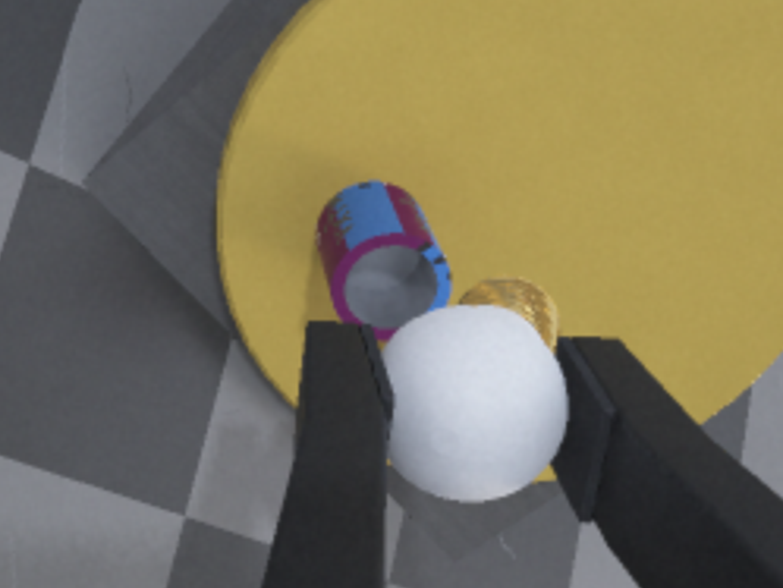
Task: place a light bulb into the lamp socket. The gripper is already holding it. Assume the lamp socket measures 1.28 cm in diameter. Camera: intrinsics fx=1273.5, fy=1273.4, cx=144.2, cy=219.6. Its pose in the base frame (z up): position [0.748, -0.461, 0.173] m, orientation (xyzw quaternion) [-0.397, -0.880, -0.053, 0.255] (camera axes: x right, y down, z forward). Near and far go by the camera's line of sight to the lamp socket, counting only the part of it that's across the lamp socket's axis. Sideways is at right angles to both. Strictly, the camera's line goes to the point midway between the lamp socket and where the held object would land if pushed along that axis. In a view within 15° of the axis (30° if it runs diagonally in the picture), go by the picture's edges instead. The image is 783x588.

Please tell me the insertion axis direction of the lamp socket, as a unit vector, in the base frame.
[-0.67, 0.01, -0.74]
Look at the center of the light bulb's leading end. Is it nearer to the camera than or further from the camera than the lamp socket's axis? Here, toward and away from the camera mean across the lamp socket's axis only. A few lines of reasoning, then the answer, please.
Leading end at (509, 321), lamp socket at (391, 287)
Gap along the axis ≈ 25.7 mm
Pushed straight in, it lands at (460, 231)
Its miss has a component of 25.0 px nearer to the camera
Scale that way ≈ 6.57 px/mm
Offset = 25.0 / 6.57 = 3.8 mm
Final answer: nearer
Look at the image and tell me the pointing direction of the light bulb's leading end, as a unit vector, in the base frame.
[-0.77, 0.37, -0.52]
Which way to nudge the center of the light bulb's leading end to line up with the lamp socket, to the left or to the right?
left
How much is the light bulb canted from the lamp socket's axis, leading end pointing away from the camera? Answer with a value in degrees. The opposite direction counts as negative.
17
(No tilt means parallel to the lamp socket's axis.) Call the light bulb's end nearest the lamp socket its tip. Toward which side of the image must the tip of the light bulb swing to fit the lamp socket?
Left
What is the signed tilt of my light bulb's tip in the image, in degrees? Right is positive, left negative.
19°
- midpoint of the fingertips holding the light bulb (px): (455, 382)
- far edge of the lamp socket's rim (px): (408, 324)
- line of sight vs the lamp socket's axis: 28°
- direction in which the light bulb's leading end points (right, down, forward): [0.42, -0.26, 0.87]
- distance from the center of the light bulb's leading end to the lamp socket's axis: 12.1 mm
